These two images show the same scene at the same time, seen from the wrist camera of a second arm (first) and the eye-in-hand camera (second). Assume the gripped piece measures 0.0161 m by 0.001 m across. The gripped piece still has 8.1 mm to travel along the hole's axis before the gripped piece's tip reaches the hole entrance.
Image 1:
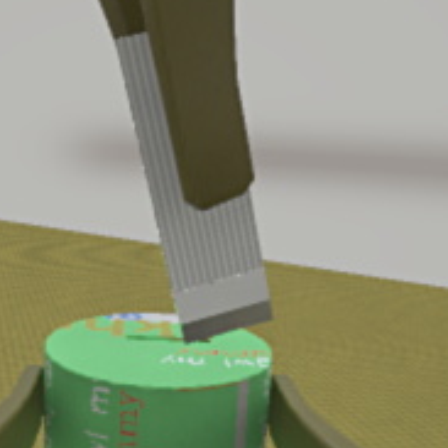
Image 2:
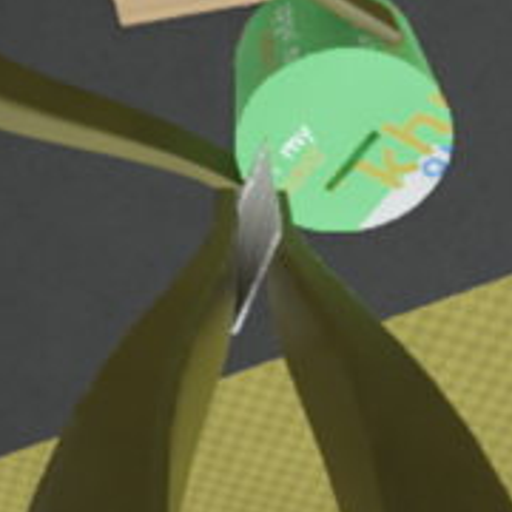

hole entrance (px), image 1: (169, 338)
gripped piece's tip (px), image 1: (228, 331)
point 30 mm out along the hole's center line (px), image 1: (176, 191)
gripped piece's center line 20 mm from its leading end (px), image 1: (206, 224)
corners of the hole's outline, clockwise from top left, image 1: (127, 335), (211, 338), (211, 342), (127, 338)
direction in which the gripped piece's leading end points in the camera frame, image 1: [0.22, 0.91, 0.35]
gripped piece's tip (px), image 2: (250, 173)
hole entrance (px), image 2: (351, 161)
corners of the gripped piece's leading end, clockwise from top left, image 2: (264, 136), (268, 138), (237, 210), (232, 208)
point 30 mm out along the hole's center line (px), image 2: (373, 256)
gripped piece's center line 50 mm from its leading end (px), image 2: (256, 277)
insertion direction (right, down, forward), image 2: [0.02, -0.45, 0.89]
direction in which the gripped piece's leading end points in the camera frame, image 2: [0.03, -0.15, 0.99]
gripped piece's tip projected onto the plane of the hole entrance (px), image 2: (249, 151)
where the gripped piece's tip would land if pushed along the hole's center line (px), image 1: (225, 375)

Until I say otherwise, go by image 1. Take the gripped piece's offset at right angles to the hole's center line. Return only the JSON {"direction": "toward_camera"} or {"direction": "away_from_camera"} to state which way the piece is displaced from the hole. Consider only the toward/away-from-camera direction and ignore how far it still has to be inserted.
{"direction": "toward_camera"}

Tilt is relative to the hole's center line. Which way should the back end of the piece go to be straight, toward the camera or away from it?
Away from the camera, by 11°.

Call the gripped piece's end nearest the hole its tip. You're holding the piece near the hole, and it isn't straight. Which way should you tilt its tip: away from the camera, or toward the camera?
toward

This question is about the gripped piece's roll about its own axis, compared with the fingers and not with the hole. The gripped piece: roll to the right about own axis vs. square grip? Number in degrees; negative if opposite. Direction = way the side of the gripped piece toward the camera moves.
-21

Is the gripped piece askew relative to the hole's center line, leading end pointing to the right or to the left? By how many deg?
right, 14°

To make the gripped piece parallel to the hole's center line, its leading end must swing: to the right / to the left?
left

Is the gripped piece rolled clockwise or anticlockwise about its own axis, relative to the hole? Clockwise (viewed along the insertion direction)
anticlockwise

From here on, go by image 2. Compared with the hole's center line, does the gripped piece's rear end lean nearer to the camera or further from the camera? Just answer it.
nearer

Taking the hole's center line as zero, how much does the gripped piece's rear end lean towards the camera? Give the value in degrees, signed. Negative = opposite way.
17

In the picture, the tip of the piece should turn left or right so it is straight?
right

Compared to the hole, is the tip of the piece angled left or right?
Left.
